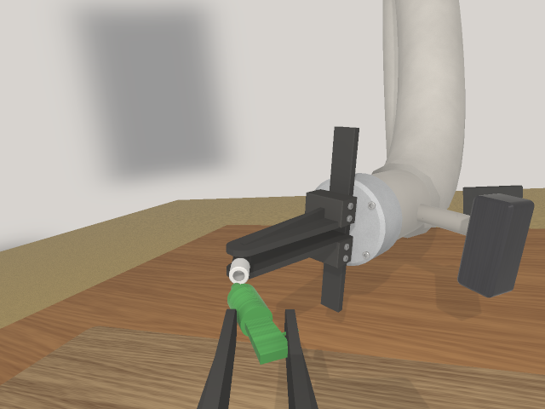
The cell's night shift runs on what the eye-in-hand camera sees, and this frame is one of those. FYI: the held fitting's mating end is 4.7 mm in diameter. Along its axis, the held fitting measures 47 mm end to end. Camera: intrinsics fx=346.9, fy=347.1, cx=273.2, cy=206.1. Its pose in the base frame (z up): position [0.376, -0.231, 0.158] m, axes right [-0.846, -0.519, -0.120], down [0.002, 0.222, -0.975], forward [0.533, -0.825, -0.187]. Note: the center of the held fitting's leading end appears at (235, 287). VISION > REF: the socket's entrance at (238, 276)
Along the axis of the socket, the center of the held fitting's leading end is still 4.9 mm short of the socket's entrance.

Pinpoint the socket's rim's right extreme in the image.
(244, 277)
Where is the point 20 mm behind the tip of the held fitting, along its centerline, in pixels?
(250, 311)
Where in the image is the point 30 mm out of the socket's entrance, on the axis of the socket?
(232, 313)
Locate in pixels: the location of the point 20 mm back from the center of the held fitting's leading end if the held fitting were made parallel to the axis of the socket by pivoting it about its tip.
(231, 312)
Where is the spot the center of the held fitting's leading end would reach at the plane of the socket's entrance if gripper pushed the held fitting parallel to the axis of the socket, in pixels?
(236, 281)
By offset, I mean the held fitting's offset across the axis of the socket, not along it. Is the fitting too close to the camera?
No.
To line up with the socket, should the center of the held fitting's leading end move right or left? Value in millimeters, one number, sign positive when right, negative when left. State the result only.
0
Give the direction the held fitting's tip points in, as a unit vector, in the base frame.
[0.79, -0.59, 0.14]
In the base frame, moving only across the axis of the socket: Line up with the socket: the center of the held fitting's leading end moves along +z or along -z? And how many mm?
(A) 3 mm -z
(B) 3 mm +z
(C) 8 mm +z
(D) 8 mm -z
B
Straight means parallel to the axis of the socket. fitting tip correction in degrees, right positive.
21
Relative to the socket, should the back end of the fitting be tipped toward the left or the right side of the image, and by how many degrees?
Toward the left side, 21 degrees
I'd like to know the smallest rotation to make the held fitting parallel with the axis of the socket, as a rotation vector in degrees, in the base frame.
[4, 1, -21]
